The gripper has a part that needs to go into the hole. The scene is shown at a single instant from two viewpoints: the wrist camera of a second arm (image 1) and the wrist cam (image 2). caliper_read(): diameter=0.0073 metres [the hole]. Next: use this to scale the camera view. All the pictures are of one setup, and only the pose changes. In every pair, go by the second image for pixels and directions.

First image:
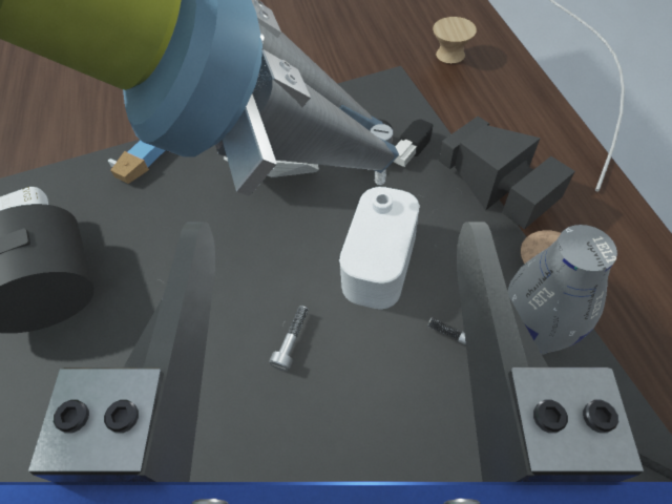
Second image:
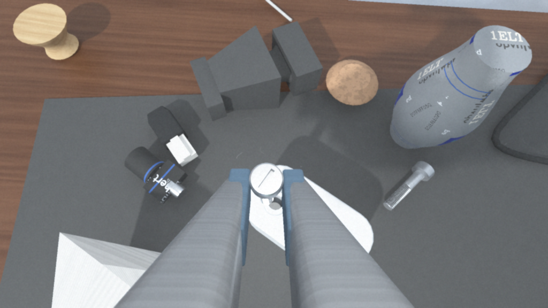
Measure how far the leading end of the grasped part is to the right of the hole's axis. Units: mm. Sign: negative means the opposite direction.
-4
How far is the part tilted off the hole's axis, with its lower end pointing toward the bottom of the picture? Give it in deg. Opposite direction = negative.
0
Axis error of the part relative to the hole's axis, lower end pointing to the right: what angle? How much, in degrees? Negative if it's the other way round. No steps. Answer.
0

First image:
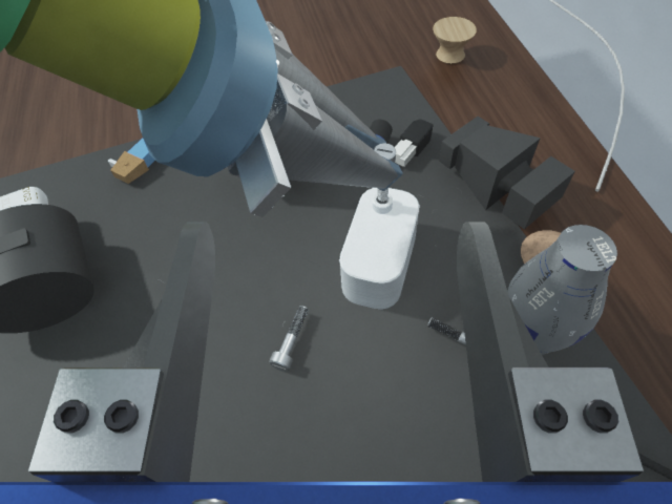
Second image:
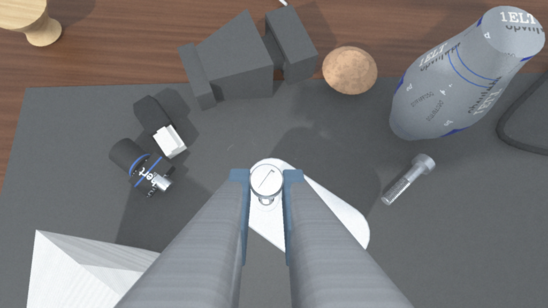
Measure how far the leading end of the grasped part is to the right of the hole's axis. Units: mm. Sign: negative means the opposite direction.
0
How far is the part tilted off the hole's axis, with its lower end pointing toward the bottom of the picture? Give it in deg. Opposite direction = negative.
0
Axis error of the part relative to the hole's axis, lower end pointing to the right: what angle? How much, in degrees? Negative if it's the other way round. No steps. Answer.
0

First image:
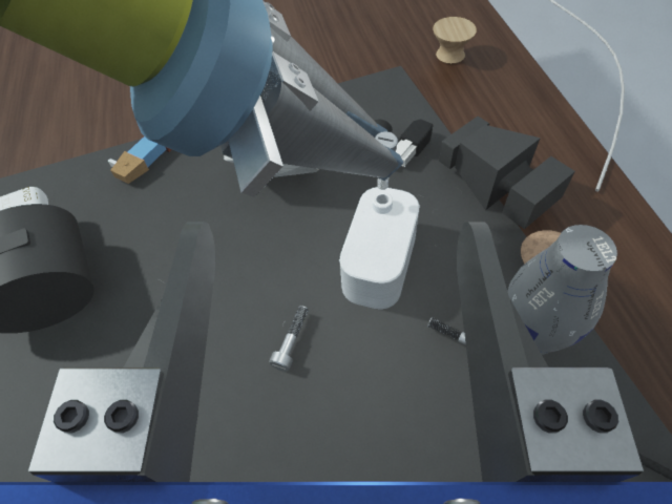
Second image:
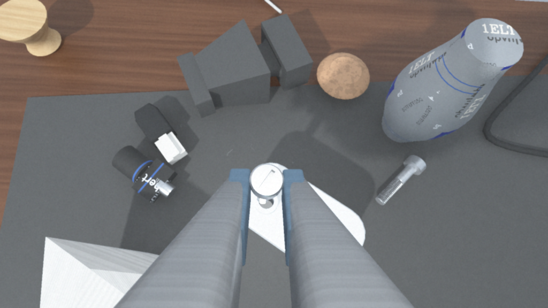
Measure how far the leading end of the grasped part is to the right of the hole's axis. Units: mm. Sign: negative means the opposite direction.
-2
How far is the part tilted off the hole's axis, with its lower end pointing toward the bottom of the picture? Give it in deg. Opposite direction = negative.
0
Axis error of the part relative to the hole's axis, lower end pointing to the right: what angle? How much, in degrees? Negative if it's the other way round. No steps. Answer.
-2

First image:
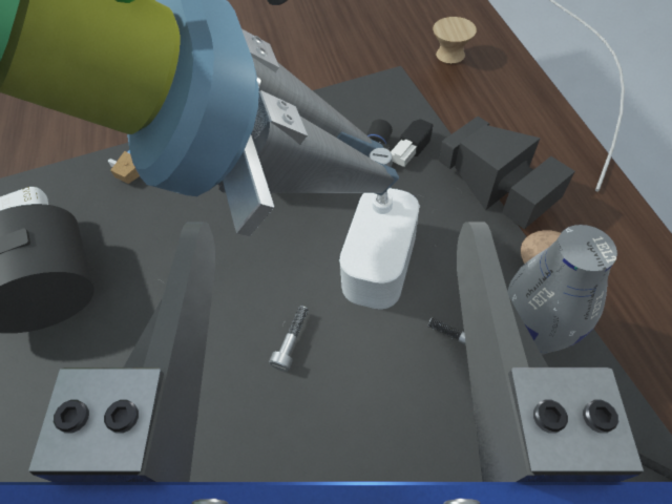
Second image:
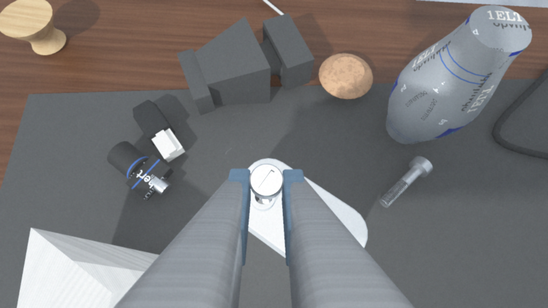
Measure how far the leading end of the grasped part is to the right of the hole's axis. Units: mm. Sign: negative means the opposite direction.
+2
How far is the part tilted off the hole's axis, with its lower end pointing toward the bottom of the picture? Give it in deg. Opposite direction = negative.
-4
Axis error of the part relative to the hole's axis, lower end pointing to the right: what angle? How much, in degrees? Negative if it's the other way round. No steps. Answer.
0
